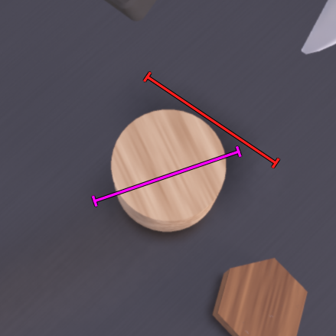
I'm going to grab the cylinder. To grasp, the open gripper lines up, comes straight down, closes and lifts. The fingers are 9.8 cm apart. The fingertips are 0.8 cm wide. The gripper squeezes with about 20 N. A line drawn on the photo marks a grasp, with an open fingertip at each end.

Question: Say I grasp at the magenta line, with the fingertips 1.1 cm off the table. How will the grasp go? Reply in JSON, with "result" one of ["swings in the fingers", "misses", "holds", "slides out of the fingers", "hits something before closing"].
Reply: {"result": "holds"}
